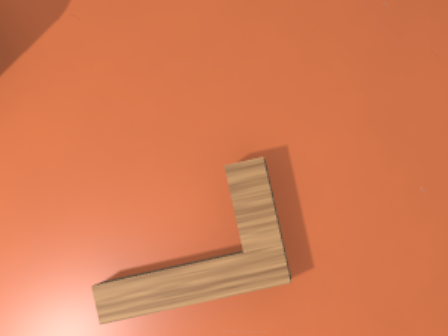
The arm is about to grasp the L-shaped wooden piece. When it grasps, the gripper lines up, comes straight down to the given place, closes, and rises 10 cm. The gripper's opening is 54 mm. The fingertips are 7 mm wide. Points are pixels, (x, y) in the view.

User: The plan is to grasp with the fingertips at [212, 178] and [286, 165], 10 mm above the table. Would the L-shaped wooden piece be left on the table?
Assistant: No
